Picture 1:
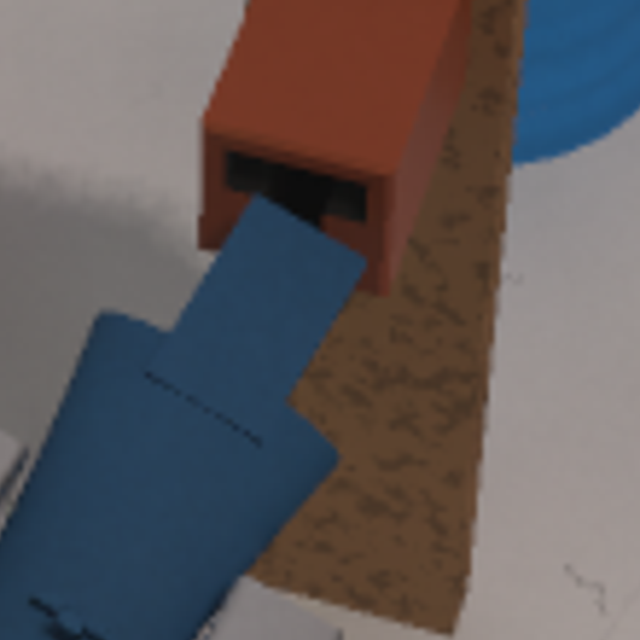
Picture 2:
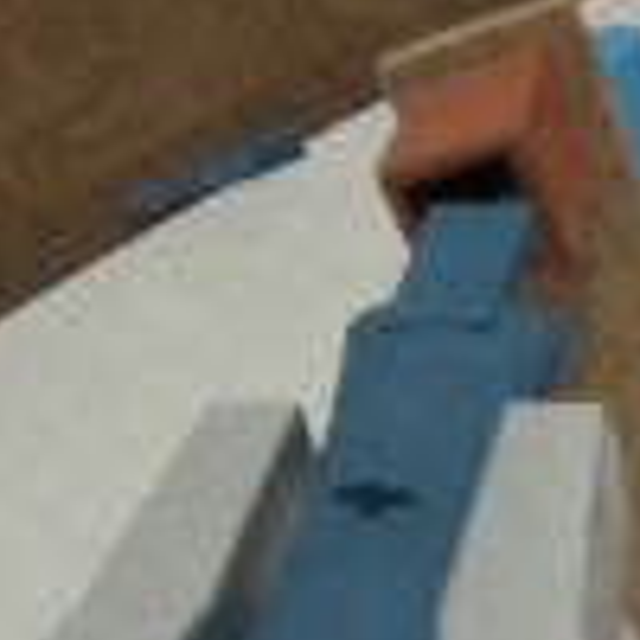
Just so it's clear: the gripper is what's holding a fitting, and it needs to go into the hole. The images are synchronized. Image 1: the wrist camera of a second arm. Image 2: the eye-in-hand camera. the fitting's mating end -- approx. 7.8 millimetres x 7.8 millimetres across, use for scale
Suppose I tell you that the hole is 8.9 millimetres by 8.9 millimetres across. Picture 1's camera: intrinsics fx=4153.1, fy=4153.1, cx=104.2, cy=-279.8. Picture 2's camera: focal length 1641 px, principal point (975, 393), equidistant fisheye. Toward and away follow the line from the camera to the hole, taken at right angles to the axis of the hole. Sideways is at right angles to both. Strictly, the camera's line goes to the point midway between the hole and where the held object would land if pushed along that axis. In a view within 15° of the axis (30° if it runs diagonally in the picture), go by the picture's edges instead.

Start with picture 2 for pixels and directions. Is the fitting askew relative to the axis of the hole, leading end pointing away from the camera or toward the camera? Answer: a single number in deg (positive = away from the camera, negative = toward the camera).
-15.5
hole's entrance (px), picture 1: (293, 214)
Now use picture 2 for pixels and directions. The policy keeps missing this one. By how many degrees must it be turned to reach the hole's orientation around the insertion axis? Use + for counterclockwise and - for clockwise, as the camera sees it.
14.5°
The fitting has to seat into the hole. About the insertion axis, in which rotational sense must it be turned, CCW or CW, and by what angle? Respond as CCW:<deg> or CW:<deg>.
CCW:14.5
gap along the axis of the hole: 1.2 mm
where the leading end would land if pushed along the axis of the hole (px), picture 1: (306, 235)
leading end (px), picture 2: (492, 243)
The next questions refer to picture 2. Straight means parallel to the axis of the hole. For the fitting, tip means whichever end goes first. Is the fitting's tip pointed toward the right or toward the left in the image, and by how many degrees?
Toward the right, 2.8°
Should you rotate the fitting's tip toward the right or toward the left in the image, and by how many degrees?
Toward the left, 2.8°
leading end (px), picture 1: (301, 250)
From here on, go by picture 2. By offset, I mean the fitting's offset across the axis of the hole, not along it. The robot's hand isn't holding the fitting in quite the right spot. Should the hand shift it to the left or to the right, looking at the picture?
It should shift it to the left.
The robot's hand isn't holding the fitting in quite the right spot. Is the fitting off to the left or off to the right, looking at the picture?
It's off to the right.
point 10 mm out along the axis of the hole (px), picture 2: (456, 281)
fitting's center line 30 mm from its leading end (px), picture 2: (381, 554)
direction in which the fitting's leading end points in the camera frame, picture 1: [0.50, -0.72, 0.49]
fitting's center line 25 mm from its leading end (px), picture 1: (93, 593)
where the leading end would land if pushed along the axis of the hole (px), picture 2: (494, 236)
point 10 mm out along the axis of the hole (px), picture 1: (244, 341)
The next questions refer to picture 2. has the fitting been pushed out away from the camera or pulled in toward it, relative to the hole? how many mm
pushed out away from the camera, 0.7 mm
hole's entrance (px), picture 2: (476, 221)
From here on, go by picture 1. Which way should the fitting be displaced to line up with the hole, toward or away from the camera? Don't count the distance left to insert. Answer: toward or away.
toward
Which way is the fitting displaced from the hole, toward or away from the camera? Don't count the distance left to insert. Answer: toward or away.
away
